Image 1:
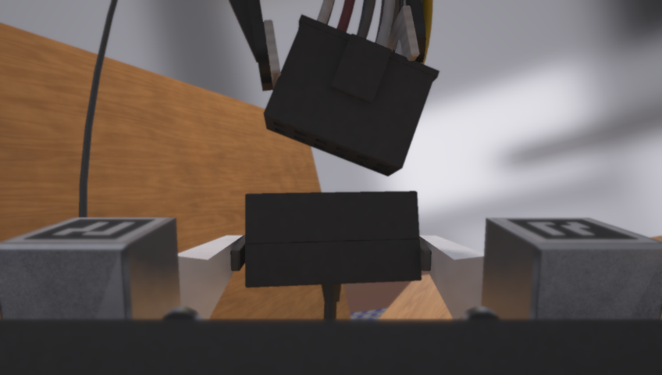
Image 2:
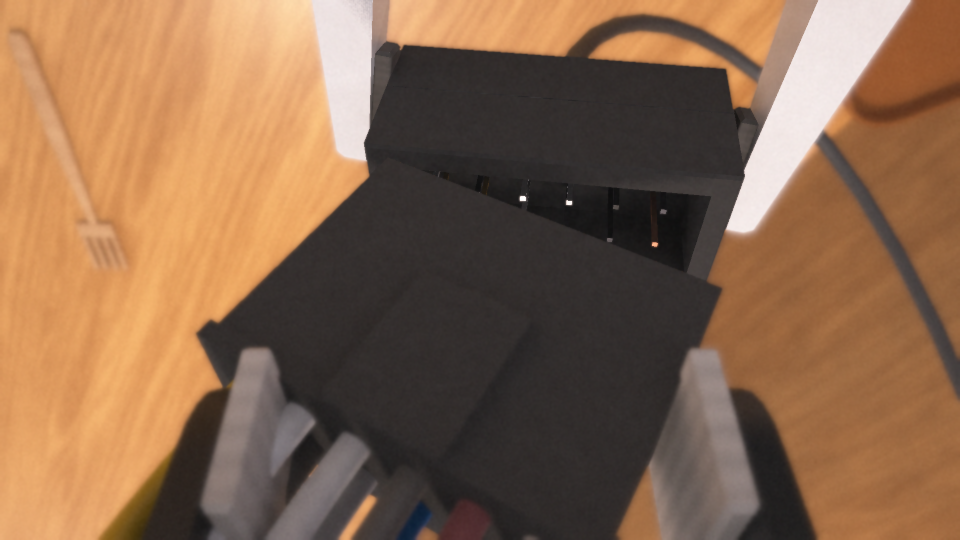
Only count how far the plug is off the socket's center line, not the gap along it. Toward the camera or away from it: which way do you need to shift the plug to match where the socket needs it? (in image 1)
Away
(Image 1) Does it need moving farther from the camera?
Yes.
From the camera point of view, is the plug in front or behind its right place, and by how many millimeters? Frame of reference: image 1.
In front, 6.5 mm
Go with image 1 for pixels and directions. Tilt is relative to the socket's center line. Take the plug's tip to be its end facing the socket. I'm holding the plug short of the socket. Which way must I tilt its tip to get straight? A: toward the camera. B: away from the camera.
B
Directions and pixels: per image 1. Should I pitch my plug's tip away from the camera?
Yes.
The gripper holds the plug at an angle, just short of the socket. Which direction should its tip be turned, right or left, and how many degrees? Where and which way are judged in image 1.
Right, 22 degrees
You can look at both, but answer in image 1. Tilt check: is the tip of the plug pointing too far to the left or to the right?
left
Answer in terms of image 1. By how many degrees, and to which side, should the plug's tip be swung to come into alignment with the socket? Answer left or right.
22 degrees, right
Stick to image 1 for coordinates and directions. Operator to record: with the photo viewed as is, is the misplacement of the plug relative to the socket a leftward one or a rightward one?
Rightward
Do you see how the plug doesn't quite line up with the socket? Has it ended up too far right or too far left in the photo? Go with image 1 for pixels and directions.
It's ended up too far right.
